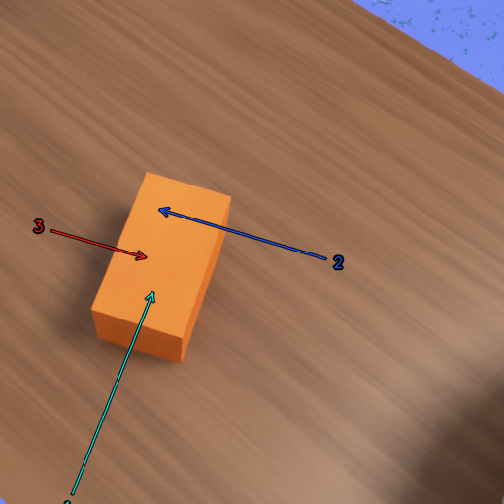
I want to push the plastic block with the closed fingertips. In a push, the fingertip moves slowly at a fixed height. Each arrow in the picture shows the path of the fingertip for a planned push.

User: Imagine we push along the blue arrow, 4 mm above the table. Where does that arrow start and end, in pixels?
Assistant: From (325, 258) to (160, 209)

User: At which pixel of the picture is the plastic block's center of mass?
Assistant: (163, 268)

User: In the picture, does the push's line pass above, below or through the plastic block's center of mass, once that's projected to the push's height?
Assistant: Above it

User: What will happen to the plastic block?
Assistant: It slides, and turns counterclockwise by about 65° (seen from above).
